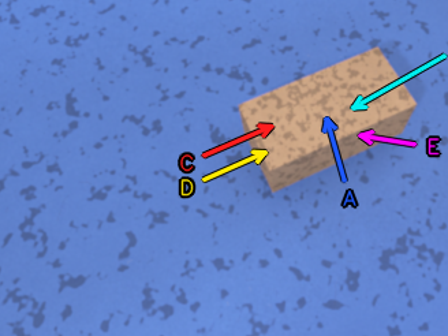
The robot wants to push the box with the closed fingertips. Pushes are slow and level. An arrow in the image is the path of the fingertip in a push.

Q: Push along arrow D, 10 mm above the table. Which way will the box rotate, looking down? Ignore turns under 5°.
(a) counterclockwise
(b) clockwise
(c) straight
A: c
